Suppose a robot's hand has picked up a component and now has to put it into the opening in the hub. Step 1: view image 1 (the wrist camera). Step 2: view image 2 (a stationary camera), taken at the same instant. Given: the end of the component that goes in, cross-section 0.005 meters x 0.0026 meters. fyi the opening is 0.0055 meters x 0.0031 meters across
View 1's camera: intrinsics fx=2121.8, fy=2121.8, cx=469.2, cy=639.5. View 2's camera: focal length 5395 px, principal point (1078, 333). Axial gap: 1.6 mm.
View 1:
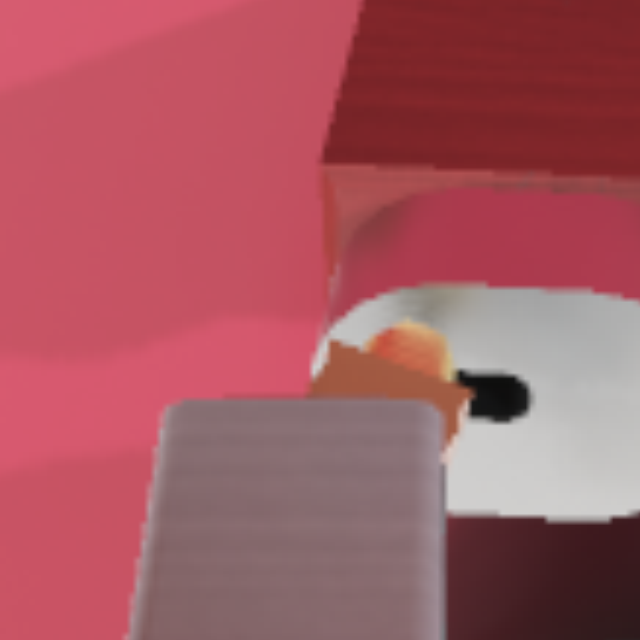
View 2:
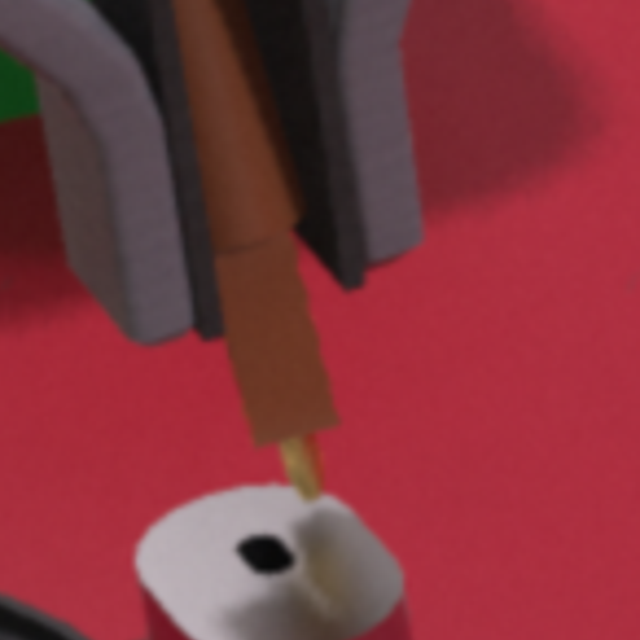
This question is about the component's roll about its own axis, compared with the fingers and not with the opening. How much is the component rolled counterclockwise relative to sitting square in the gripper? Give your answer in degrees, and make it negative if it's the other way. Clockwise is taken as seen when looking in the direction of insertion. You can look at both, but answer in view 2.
-14

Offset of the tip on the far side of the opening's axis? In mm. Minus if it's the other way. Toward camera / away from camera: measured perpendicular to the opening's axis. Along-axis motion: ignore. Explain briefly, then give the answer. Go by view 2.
View 2: tip at (311, 493), opening at (266, 554)
View 1: tip at (421, 337), opening at (480, 396)
Let g be the gap along the axis, d the offset away from view 2's camera, and s the offset to the right in view 2
s ≈ 3.7 mm
In view 2 it looks 3.7 mm out along the axis: 0.84 g + 0.53 d = 3.7
In view 1 it looks -3.5 mm across the axis (right is positive): -0.98 d + 0.21 s = -3.5
Solving: g = 1.7 mm, d = 4.4 mm
Final answer: 4.4

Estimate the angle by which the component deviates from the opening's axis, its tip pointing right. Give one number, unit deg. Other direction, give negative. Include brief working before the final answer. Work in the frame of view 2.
Tip at (311, 493)
30 mm back along its center line: (208, 100)
If it were straight, that would be at (253, 118)
The difference has a component of 41.5 px left
At about 14.97 px/mm, that's 41.5 / 14.97 = 2.8 mm
Its tail end leans asin(2.8 / 30) = 5° that way, so its tip points right
Final answer: 5

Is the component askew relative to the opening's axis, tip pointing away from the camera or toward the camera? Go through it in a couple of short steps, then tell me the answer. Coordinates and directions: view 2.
Tip at (311, 493)
30 mm back along its center line: (208, 100)
If it were straight, that would be at (253, 118)
The difference has a component of 29.6 px away from the camera
At about 6.89 px/mm, that's 29.6 / 6.89 = 4.3 mm
Its tail end leans asin(4.3 / 30) = 8° that way, so its tip points toward the camera
Final answer: toward

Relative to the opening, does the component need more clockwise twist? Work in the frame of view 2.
No.

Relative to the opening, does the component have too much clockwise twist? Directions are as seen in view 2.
Yes.
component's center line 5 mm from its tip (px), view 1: (395, 396)
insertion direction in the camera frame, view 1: [0.09, -0.69, 0.72]
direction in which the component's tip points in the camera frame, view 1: [0.25, -0.70, 0.67]
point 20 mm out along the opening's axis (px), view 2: (226, 307)
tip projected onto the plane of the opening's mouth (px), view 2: (314, 512)
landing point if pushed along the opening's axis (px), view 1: (424, 319)

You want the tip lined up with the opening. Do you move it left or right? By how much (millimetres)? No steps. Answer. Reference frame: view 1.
right, 3.6 mm

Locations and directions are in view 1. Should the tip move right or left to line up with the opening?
right
